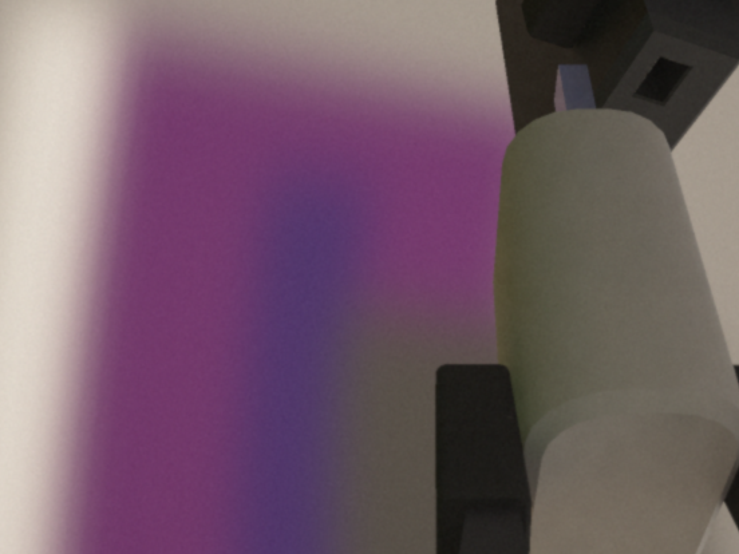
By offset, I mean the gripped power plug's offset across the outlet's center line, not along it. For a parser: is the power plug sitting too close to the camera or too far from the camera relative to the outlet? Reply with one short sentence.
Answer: It is too close to the camera.
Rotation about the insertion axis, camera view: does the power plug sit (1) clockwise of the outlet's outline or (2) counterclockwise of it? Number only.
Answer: 2
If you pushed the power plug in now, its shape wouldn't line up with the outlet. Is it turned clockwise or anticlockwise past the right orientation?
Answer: It's turned anticlockwise past it.
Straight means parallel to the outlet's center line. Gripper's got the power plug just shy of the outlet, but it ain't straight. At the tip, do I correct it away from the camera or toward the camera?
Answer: Toward
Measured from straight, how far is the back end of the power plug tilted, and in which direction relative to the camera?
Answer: 3°, toward the camera
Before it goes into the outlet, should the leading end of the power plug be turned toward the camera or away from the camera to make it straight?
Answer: toward
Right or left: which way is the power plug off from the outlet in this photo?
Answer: It's off to the left.
